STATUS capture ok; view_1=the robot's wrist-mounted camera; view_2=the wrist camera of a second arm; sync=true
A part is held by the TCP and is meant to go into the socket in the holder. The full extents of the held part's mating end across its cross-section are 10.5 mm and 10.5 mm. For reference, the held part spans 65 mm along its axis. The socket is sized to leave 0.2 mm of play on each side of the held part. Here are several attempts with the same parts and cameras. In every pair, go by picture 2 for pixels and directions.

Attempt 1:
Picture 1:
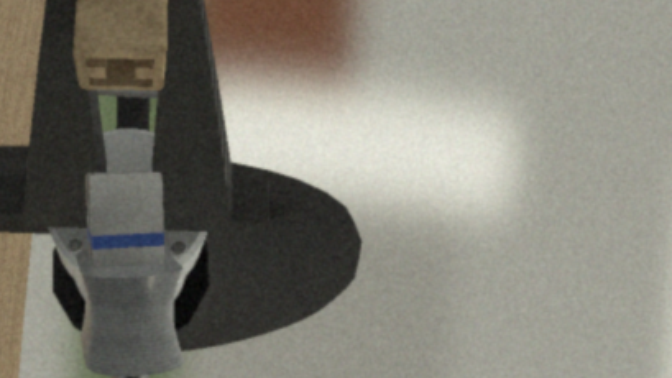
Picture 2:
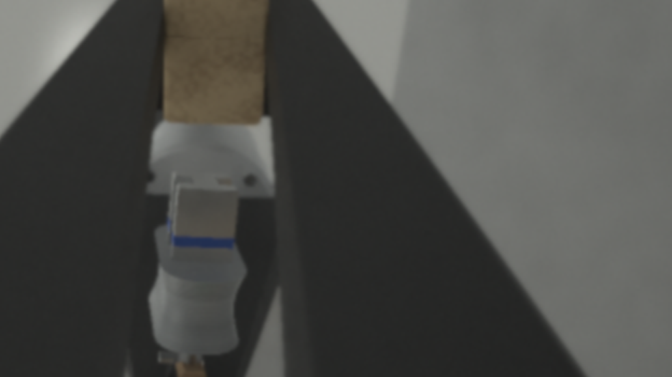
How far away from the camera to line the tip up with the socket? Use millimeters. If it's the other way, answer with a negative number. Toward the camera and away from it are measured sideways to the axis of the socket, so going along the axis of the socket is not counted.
-5
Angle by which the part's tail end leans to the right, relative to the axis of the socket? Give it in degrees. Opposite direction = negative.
-4

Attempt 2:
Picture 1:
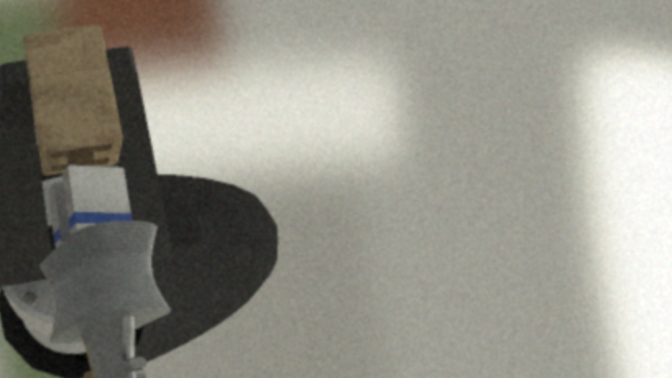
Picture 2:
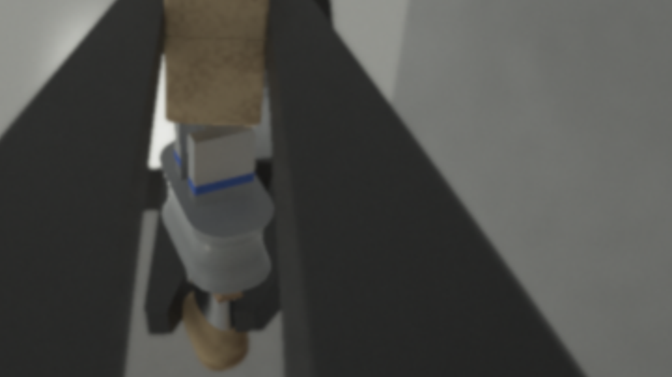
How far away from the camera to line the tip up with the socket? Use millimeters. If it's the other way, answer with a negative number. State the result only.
-2
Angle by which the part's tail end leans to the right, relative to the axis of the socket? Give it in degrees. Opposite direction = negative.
2

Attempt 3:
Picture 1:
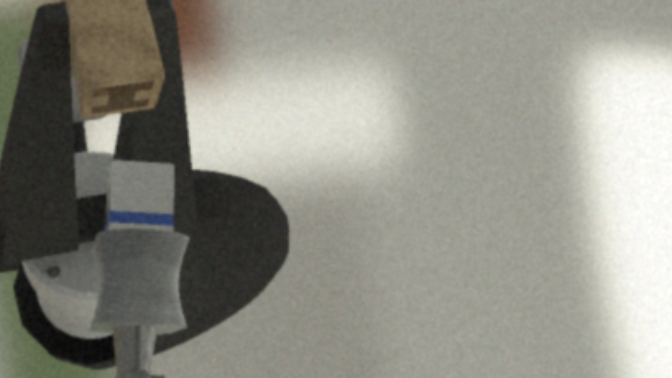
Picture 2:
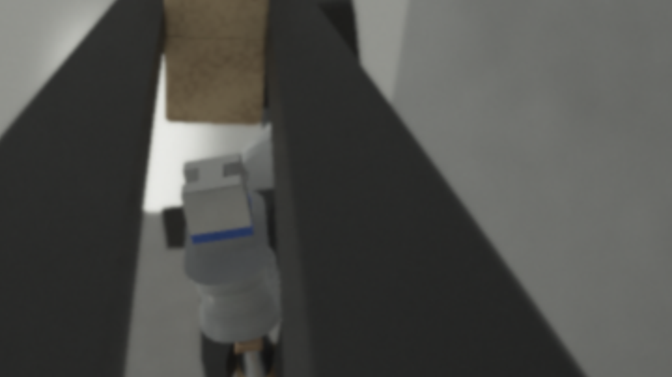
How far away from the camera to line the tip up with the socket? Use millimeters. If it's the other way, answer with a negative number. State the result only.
-2
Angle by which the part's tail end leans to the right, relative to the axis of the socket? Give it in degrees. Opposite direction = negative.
13

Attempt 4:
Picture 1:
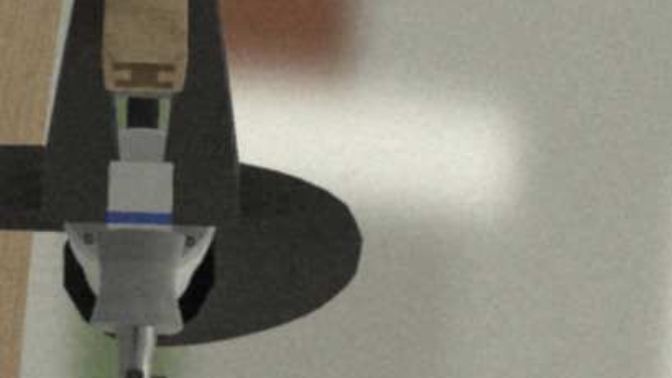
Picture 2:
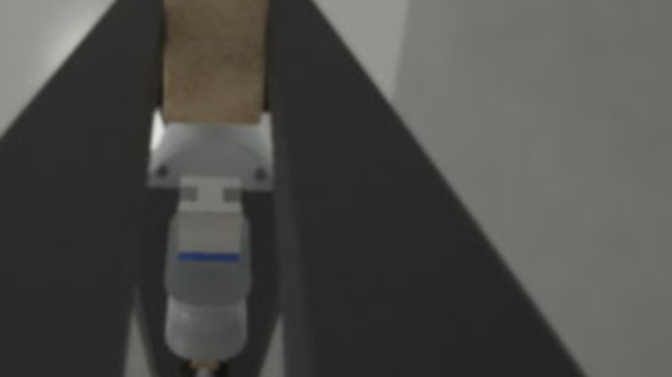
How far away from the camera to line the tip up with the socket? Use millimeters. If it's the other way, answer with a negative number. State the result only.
0
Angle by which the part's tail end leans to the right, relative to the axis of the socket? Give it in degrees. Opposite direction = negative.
0

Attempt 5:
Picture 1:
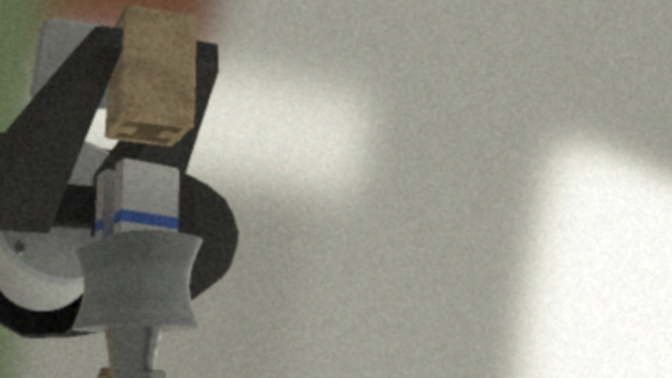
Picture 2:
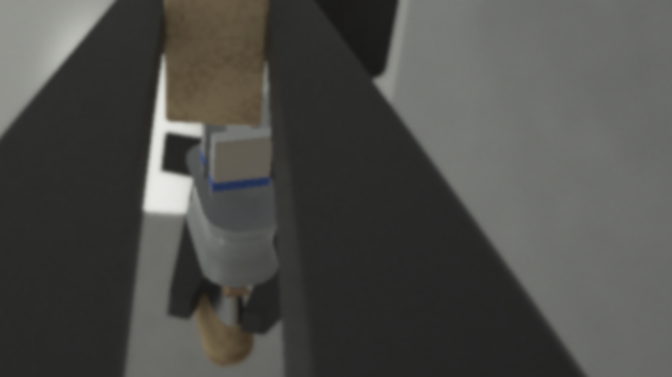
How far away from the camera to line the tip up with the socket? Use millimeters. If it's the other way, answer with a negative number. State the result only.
-12
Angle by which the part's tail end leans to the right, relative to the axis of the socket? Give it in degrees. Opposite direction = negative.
-1

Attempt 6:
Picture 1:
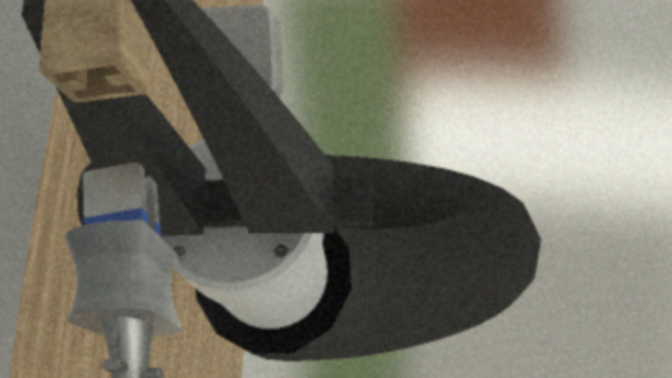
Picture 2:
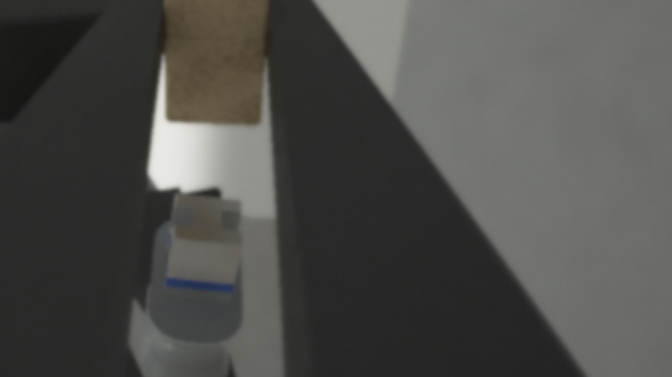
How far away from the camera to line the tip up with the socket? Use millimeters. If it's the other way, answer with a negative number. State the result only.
13
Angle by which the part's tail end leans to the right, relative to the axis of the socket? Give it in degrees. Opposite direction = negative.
-7
